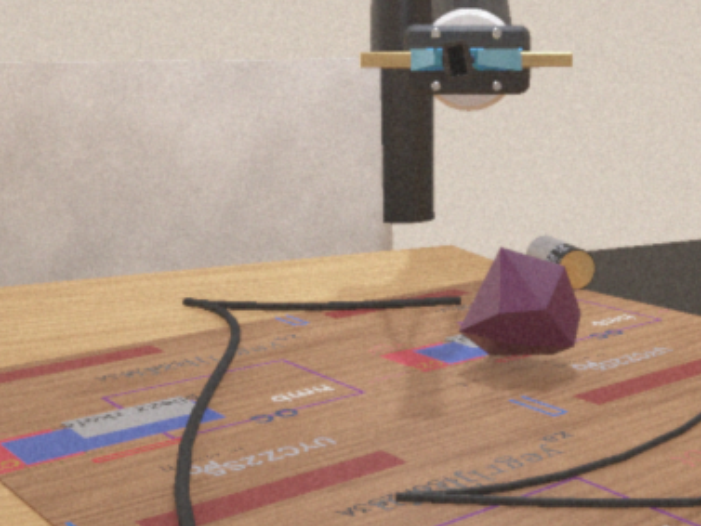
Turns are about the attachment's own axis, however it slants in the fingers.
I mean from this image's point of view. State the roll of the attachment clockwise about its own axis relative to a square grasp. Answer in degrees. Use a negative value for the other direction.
-9
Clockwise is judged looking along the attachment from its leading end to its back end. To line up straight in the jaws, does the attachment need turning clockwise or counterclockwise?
Clockwise
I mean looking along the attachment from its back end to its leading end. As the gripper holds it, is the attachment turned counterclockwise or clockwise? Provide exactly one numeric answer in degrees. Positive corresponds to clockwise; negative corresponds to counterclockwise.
9
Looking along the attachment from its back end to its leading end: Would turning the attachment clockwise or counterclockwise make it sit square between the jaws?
Counterclockwise
